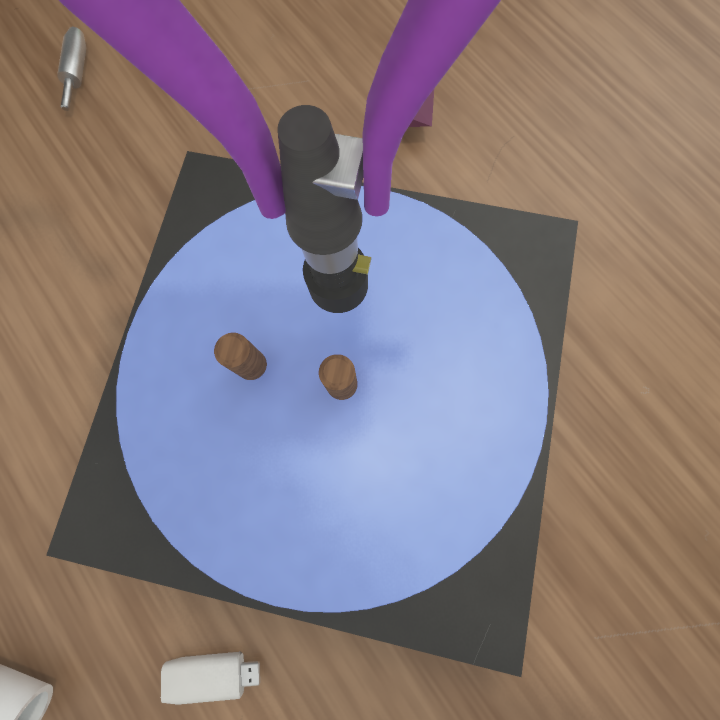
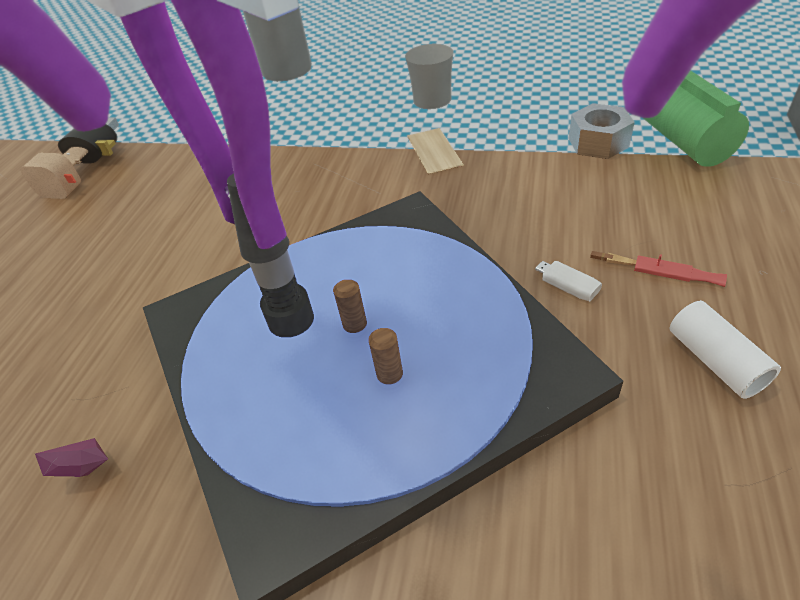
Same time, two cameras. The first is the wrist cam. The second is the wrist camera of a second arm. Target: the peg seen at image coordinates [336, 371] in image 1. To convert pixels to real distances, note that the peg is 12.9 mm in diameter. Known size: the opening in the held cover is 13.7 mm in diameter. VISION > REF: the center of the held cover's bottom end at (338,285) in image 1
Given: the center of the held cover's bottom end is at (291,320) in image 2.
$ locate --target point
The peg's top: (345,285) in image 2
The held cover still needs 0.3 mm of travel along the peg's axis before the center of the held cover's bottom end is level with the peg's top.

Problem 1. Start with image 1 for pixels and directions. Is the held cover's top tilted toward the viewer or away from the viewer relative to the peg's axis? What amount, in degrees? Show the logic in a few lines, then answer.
Lower end at (338,285)
50 mm back along its center line: (321,208)
If it were straight, that would be at (323,207)
The difference has a component of 0.7 px toward the viewer
At about 3.6 px/mm, that's 0.7 / 3.6 = 0.2 mm
Its top leans asin(0.2 / 50) = 0° that way
Answer: 0°

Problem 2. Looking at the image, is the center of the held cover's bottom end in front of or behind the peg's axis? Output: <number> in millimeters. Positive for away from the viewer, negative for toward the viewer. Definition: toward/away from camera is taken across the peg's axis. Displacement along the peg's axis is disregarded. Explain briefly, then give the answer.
Image 1: lower end at (338,285), peg at (336,371)
Image 2: lower end at (291,320), peg at (345,285)
Let g be the gap along the axis, d the offset away from image 1's camera, and s the offset to the right in image 1
s ≈ 8.4 mm
In image 1 it looks 28.5 mm out along the axis: 0.21 g + 0.97 d - 0.13 s = 28.5
In image 2 it looks -9.7 mm out along the axis: 0.73 g - 0.46 d + 0.5 s = -9.7
Solving: g = 0.2 mm, d = 30.5 mm
Answer: 30.5

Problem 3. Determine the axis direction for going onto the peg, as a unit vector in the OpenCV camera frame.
[0.03, 0.22, 0.98]

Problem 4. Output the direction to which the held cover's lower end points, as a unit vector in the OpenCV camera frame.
[0.04, 0.21, 0.98]

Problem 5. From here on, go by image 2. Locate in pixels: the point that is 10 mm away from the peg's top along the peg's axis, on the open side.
(341,270)

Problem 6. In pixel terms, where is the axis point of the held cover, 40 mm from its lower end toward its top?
(268,255)

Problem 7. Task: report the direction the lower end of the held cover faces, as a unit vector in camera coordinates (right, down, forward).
[0.09, 0.68, 0.73]

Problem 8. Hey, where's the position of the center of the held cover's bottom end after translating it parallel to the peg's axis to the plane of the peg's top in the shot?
(291,320)

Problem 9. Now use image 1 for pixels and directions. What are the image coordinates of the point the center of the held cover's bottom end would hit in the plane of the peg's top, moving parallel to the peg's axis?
(338,285)

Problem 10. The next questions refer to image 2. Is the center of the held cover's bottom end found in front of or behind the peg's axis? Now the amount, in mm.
In front, 12.4 mm

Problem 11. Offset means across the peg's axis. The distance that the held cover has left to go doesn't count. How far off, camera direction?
12.4 mm too close to the camera.

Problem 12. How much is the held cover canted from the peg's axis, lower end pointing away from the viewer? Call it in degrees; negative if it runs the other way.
0

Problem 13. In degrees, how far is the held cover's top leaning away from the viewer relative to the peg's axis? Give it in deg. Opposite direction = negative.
0
